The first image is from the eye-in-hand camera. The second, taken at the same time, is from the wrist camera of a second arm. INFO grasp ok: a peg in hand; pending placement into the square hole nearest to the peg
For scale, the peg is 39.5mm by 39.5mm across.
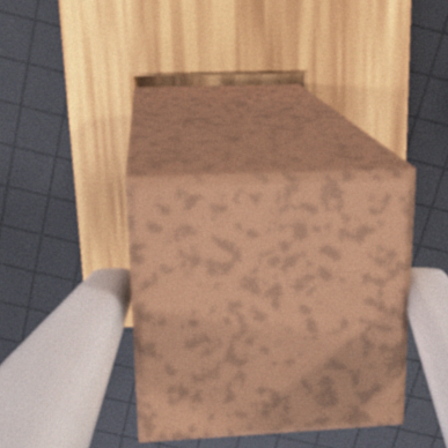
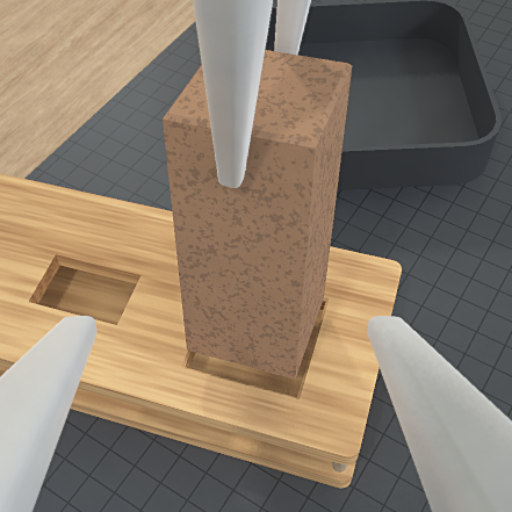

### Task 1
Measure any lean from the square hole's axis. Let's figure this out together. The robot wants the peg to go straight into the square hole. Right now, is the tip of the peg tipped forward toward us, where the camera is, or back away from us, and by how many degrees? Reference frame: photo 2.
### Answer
Forward toward us, 8 degrees.
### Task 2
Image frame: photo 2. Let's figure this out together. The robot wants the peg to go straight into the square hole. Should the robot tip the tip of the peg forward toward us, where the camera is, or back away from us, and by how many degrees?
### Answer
Back away from us, 8 degrees.
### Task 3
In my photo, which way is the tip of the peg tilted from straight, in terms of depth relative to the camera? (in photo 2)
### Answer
Toward the camera
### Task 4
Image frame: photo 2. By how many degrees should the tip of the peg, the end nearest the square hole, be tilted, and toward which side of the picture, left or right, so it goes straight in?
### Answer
2° to the right
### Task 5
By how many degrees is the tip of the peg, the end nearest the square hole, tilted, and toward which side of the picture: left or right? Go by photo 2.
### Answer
2° to the left
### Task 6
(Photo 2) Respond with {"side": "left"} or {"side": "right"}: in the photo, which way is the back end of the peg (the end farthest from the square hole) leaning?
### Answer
{"side": "right"}
